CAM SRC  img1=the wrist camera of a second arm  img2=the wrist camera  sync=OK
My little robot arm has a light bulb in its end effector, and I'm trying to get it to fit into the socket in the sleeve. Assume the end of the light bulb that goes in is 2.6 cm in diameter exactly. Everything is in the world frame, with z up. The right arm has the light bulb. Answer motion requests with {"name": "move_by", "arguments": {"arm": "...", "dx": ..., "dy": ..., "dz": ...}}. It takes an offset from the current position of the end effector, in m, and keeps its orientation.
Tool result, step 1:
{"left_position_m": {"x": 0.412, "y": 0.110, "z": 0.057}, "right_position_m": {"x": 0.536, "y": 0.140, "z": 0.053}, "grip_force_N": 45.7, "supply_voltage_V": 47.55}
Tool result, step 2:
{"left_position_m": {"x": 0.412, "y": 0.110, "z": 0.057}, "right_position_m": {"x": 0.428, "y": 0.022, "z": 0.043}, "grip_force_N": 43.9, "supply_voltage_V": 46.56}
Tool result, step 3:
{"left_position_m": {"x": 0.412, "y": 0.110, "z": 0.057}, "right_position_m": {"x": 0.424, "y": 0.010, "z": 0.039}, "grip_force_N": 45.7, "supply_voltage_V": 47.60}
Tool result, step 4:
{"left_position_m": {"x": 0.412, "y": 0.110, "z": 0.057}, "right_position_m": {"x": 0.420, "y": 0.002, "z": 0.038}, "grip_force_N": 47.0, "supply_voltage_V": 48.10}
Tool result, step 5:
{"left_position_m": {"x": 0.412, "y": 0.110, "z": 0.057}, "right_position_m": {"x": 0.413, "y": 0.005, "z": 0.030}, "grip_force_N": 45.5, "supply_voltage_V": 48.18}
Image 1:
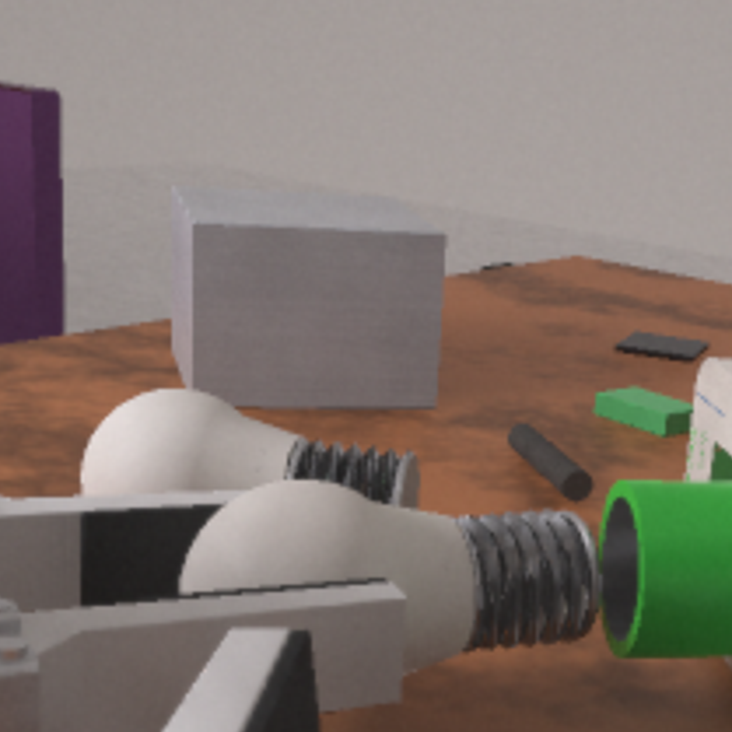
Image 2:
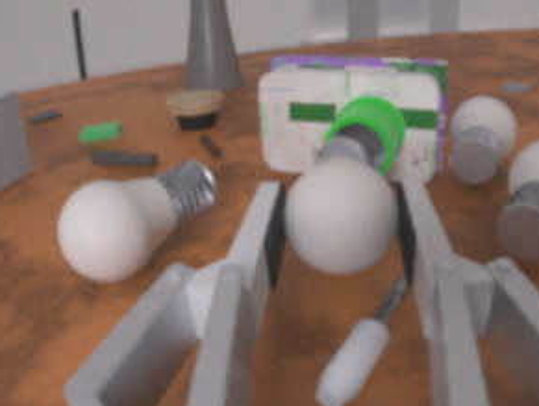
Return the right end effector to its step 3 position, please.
{"name": "move_by", "arguments": {"arm": "right", "dx": 0.011, "dy": 0.005, "dz": 0.009}}
